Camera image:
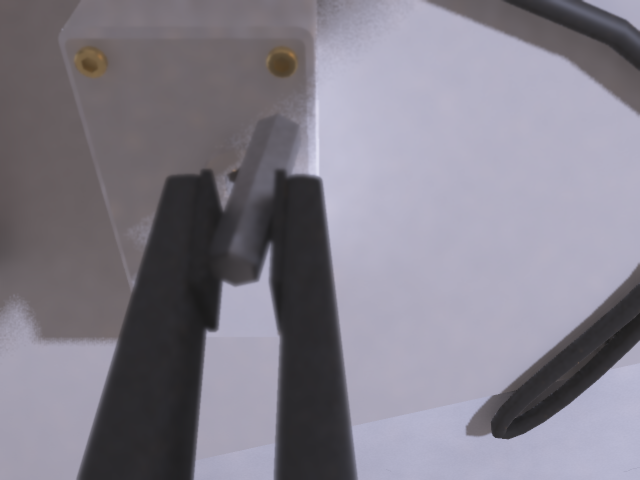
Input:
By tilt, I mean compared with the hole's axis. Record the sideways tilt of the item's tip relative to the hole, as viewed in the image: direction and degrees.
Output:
Right, 9°
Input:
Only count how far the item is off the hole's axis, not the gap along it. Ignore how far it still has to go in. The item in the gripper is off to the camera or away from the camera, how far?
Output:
To the camera, 19.0 mm.
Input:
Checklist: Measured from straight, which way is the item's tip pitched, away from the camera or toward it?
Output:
The tip is pitched 10° toward the camera.
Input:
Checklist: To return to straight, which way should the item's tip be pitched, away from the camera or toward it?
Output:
The tip should be pitched 10° away from the camera.
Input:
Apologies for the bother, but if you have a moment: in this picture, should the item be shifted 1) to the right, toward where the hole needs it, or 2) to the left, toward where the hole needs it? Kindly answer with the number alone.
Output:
2
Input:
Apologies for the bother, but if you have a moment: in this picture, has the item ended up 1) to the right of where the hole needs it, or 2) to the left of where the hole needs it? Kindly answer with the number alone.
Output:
1
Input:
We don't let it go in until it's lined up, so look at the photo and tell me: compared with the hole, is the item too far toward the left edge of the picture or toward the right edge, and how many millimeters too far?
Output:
Toward the right edge, 5.0 mm
